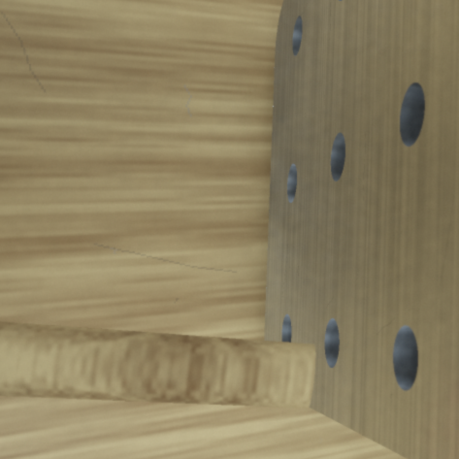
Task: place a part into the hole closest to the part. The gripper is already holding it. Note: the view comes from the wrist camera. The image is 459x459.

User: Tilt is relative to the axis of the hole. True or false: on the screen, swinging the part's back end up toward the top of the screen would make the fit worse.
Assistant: True
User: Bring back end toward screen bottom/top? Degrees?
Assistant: Toward screen bottom, 5°
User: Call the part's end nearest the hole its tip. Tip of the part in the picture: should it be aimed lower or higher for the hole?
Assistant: higher
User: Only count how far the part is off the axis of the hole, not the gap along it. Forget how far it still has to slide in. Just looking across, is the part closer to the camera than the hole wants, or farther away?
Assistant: closer
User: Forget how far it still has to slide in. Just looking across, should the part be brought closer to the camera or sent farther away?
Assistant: farther away
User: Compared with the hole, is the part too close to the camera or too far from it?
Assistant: Too close
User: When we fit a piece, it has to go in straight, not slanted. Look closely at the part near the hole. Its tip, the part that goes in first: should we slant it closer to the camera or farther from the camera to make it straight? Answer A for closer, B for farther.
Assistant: B
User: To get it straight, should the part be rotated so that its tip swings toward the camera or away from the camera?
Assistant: Away from the camera
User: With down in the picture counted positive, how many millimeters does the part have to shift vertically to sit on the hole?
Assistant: -1.4 mm
